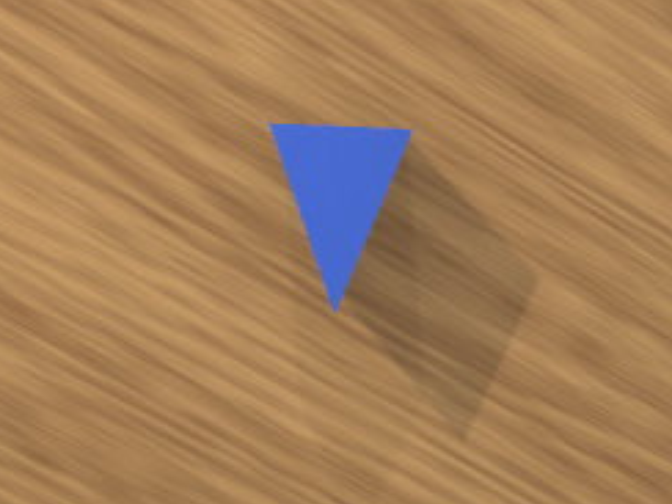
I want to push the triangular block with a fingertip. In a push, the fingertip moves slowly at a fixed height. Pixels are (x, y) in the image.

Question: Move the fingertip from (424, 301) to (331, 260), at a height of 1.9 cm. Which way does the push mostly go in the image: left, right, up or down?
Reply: left

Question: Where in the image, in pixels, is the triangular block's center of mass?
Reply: (341, 189)

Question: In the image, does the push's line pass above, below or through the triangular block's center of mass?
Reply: Below it

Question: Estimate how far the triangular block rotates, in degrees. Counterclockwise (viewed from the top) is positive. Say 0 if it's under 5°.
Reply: -36
